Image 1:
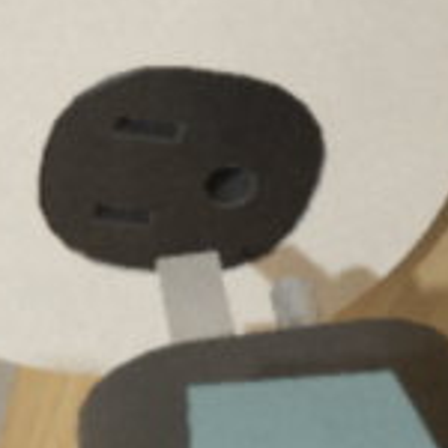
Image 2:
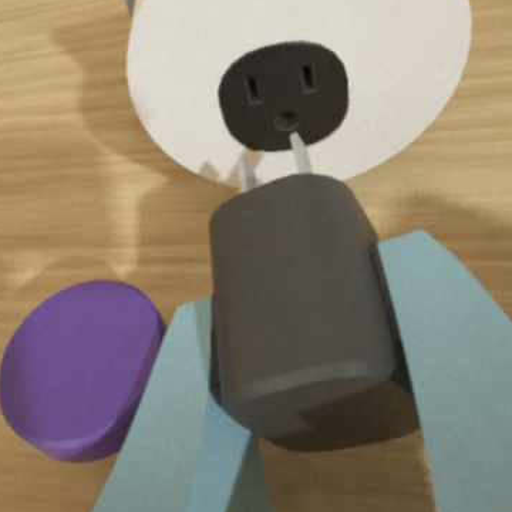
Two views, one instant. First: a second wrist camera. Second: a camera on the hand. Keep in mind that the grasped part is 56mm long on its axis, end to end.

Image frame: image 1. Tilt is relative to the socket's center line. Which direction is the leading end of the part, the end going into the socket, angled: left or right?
left
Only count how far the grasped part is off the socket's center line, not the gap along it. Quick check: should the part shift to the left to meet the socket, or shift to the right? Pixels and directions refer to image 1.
It should shift to the left.
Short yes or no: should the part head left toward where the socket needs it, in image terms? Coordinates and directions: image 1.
Yes
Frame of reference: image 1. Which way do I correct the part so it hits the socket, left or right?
left
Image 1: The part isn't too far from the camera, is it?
Yes, it is.
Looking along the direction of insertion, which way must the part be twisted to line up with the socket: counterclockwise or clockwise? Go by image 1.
clockwise
